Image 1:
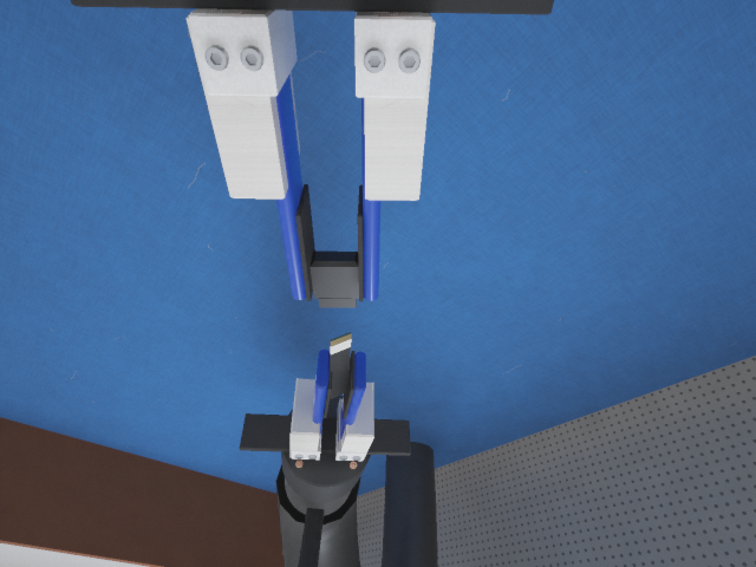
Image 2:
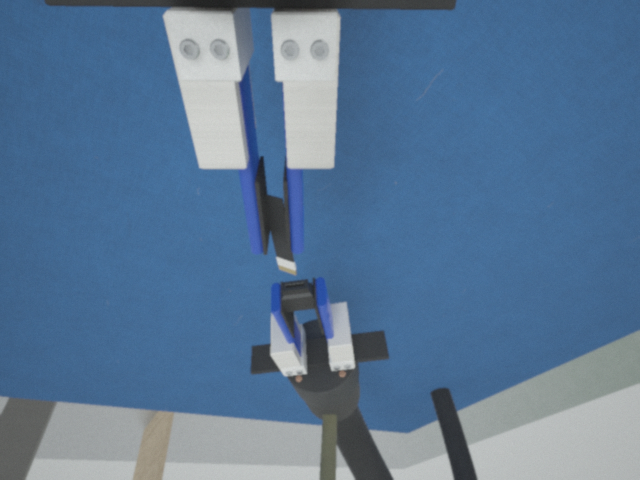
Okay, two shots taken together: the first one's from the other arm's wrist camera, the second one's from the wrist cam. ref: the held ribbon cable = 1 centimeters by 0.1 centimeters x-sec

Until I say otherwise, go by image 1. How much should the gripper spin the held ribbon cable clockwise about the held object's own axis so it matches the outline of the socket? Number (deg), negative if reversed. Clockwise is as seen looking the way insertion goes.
-29
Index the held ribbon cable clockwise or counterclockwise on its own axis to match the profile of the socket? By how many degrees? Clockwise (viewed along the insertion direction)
counterclockwise, 29 deg
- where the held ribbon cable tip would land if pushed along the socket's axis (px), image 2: [294, 289]
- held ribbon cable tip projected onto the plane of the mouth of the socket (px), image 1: [338, 306]
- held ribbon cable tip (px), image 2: [288, 271]
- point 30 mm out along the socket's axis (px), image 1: [341, 349]
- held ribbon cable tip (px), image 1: [340, 336]
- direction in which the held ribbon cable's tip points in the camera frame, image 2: [0.06, 0.68, 0.73]
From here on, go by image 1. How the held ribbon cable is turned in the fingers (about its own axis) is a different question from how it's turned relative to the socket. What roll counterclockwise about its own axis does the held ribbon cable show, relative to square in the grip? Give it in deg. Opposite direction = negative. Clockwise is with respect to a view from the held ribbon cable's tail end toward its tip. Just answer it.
-27
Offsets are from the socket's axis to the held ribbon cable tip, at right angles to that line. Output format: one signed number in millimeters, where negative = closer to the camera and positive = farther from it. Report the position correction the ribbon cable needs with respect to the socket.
3
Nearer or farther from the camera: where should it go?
farther
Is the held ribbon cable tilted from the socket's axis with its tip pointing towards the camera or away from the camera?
towards
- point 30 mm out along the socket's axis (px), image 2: [284, 254]
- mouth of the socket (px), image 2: [294, 285]
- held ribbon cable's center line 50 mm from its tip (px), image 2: [272, 197]
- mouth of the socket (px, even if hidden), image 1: [338, 302]
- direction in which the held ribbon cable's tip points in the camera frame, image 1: [0.08, -0.69, -0.72]
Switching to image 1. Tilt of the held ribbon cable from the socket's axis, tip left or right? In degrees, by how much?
right, 3 deg
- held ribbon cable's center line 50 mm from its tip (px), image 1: [339, 394]
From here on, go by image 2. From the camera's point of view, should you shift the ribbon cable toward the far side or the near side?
The far side
